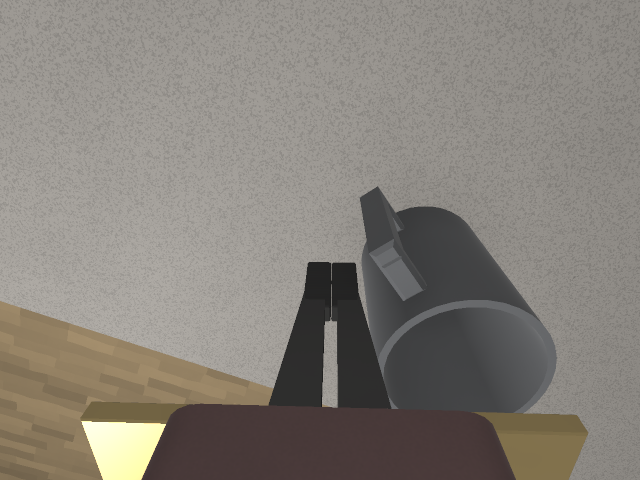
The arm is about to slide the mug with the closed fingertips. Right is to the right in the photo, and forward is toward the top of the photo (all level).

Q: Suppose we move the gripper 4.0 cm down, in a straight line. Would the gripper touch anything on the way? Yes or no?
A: No

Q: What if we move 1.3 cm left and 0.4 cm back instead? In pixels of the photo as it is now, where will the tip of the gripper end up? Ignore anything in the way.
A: [303, 276]

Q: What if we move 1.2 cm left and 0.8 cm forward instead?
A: [305, 254]
